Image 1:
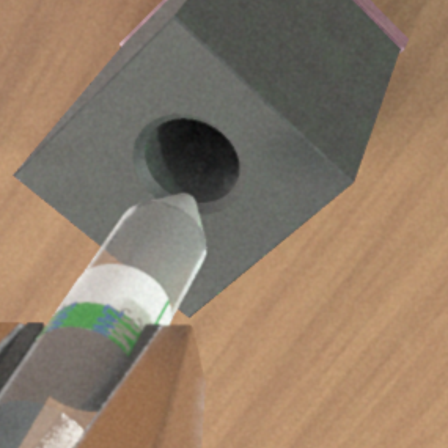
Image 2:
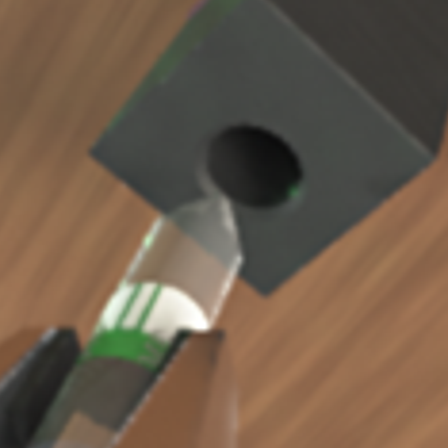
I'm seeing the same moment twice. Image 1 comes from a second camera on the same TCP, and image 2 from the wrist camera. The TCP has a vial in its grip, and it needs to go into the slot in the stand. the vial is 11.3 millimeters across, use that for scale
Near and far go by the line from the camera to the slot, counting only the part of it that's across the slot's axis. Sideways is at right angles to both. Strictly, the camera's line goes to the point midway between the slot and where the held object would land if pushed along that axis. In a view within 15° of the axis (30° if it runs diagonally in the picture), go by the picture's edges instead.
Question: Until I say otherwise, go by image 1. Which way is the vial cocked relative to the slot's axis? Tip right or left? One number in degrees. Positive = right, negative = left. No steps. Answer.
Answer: 1.0
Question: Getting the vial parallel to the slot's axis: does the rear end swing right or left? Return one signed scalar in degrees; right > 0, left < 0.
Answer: 1.0
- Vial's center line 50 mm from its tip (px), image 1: (38, 442)
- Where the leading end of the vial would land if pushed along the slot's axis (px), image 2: (237, 168)
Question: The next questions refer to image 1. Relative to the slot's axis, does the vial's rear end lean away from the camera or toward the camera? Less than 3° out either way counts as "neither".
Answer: neither
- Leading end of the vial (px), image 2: (218, 203)
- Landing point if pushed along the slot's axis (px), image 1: (204, 169)
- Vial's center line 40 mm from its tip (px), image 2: (114, 409)
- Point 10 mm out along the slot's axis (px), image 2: (232, 210)
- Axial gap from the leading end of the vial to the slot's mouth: 9 mm
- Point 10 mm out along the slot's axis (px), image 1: (168, 201)
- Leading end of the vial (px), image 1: (185, 202)
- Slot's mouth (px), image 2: (251, 172)
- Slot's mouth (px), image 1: (189, 165)
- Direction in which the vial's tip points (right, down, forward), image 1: [0.05, -0.53, 0.85]
